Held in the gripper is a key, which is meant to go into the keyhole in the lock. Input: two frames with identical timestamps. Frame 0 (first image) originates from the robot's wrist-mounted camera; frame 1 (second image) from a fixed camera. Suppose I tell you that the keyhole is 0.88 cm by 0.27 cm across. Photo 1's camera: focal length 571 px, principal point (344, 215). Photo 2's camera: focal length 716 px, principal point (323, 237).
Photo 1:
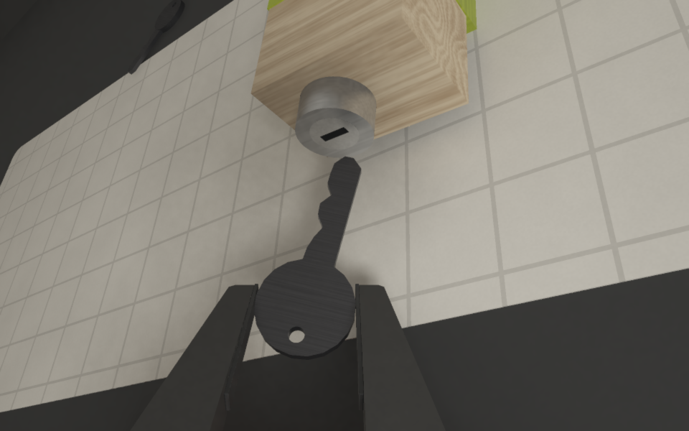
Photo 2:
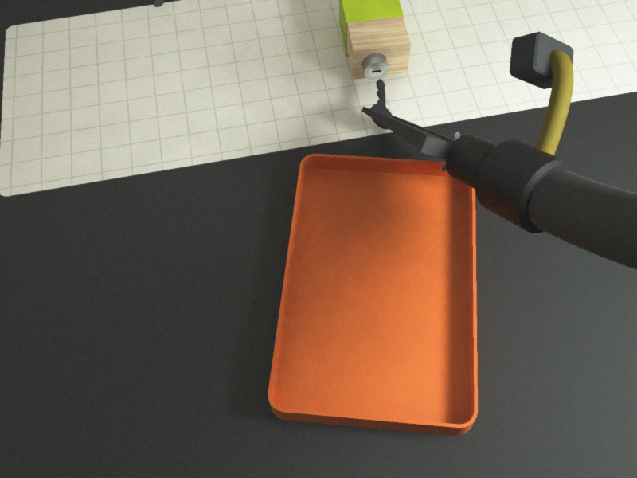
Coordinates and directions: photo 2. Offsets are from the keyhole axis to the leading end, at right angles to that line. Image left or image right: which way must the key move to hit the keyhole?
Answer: Image left
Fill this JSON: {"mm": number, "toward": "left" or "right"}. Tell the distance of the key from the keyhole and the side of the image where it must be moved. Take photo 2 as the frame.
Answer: {"mm": 1.4, "toward": "left"}
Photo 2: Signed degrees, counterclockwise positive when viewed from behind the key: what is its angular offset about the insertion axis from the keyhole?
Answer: -37
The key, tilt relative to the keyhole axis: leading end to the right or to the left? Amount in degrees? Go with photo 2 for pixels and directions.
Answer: Right, 8°
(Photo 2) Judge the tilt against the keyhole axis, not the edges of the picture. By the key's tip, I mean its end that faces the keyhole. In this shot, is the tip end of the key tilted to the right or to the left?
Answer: It's tilted to the right.
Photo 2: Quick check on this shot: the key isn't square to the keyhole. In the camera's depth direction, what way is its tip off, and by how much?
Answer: Away from the camera, 6°
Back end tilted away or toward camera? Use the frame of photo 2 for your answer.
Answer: toward
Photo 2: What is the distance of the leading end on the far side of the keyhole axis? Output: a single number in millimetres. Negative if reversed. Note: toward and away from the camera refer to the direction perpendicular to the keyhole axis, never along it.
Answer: 5.3
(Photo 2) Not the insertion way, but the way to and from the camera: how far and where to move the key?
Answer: 5.3 mm closer to the camera
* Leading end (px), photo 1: (349, 159)
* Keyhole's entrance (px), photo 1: (334, 134)
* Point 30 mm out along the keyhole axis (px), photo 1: (323, 225)
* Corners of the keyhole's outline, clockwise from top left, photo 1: (319, 136), (343, 126), (349, 131), (325, 141)
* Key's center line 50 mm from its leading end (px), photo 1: (300, 324)
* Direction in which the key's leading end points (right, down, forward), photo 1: [0.24, -0.86, 0.46]
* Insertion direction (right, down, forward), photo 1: [0.08, -0.86, 0.50]
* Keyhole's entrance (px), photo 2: (376, 71)
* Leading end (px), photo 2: (380, 80)
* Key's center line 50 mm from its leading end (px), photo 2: (382, 120)
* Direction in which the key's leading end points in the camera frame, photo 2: [0.01, -0.83, 0.56]
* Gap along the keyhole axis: 6.7 mm
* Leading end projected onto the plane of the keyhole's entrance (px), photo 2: (378, 74)
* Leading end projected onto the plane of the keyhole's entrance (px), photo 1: (351, 140)
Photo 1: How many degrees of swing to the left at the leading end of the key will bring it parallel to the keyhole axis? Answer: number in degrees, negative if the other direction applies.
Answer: 9
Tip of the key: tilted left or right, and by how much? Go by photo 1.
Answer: Right by 9°
